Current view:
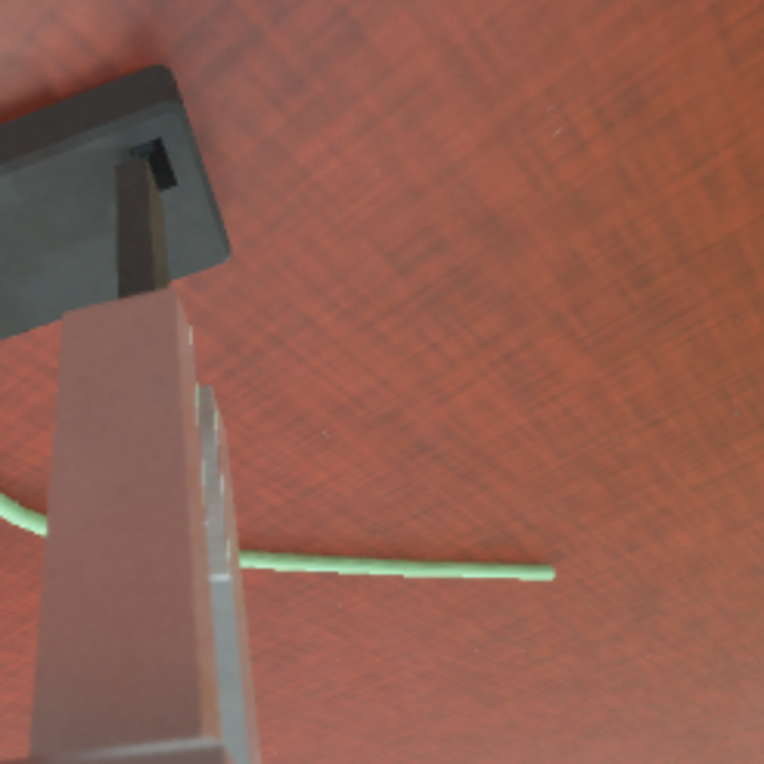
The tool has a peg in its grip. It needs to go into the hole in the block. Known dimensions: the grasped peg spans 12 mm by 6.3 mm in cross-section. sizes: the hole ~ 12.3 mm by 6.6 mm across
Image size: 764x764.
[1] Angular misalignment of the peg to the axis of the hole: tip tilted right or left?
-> Right

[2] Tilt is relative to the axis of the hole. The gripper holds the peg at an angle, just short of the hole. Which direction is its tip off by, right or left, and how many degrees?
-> Right, 6 degrees

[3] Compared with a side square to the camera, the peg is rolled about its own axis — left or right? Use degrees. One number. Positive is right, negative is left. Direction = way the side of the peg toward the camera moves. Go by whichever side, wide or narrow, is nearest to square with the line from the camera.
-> -14

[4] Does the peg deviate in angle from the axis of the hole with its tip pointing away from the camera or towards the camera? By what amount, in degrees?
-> 2° away

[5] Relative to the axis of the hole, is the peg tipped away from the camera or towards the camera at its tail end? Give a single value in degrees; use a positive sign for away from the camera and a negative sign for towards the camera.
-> -2

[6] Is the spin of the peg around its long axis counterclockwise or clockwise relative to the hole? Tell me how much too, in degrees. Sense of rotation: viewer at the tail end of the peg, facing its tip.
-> 2° clockwise

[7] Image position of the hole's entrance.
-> [154, 167]

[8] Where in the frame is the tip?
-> [139, 185]

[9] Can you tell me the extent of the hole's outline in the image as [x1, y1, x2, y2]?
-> [128, 136, 178, 196]

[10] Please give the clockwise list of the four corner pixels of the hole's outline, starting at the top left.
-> [128, 148], [160, 136], [178, 185], [148, 196]

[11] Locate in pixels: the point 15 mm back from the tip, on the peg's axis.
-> [142, 231]

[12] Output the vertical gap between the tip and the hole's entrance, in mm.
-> 3.8

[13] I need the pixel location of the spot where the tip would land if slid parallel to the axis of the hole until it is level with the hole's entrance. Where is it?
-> [137, 174]

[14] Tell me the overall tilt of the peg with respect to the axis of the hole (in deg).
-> 6
